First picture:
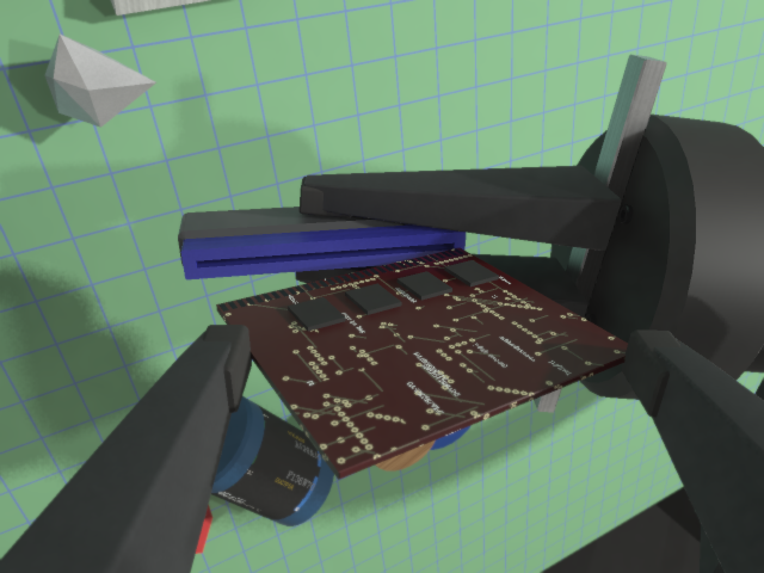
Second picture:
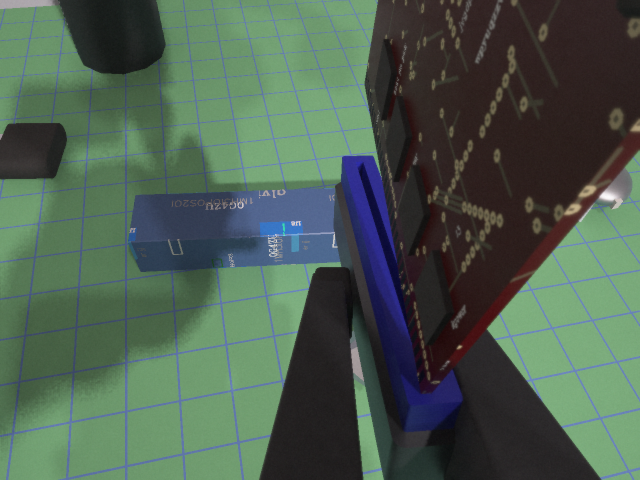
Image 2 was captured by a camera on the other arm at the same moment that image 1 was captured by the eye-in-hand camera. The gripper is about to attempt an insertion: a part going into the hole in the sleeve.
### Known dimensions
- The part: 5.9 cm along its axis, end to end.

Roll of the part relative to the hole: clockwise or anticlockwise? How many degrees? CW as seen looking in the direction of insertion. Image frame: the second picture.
0°
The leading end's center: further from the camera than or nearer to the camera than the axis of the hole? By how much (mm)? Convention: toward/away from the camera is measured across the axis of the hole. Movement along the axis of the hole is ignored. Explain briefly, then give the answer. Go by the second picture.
The second picture: leading end at (391, 209), hole at (385, 244)
The first picture: leading end at (350, 275), hole at (330, 255)
Let g be the gap along the axis, d the offset away from the second picture's camera, and s the offset to the right in the second picture
s ≈ 0.2 mm
In the second picture it looks 6.5 mm out along the axis: 0.79 g + 0.62 d = 6.5
In the first picture it looks 3.1 mm across the axis (right is positive): -0.86 d + 0.51 s = 3.1
Solving: g = 11.0 mm, d = -3.5 mm
So: nearer, 3.5 mm
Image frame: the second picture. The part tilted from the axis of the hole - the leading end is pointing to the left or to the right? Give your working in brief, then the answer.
Leading end at (391, 209)
30 mm back along its center line: (431, 73)
If it were straight, that would be at (413, 37)
The difference has a component of 22.2 px to the right
At about 7.36 px/mm, that's 22.2 / 7.36 = 3.0 mm
Its rear end leans asin(3.0 / 30) = 6° that way, so its leading end points to the left
So: left
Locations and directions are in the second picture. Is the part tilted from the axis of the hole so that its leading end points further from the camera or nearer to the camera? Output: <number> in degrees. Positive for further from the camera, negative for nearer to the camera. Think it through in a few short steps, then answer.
If it were straight, the part would be seen about 56° from end-on
It's seen about 38° from end-on
Its rear end leans 56 - 38 = 18° nearer to the camera, so its leading end points further from the camera
So: 18
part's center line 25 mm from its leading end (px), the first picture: (405, 320)
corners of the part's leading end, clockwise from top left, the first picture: (221, 302), (455, 248), (455, 253), (222, 309)
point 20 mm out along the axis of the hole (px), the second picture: (397, 155)
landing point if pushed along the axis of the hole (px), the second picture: (385, 256)
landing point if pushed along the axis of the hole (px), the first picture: (343, 256)
